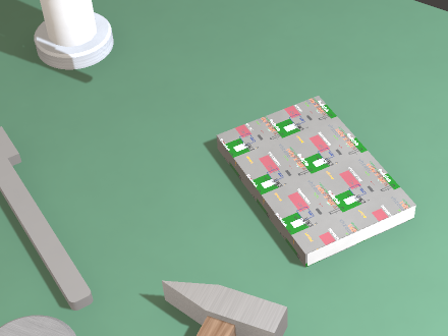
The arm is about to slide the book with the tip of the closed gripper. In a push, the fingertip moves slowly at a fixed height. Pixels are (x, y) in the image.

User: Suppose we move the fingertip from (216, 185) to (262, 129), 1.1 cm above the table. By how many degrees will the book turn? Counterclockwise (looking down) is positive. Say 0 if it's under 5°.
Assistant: -27
